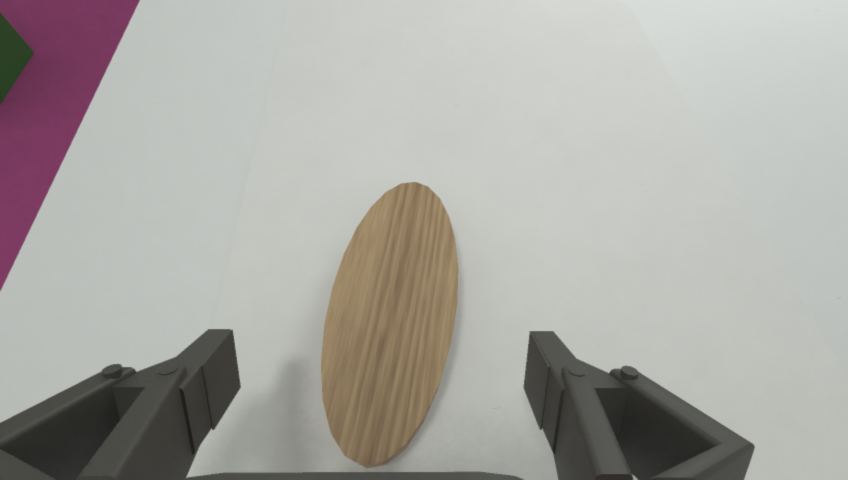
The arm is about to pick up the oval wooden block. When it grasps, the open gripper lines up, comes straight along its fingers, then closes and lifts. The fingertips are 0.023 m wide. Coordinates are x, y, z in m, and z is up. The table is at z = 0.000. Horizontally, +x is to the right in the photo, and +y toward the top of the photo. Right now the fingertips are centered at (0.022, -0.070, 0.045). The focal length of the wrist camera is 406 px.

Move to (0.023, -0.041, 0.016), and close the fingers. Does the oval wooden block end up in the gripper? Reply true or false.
true
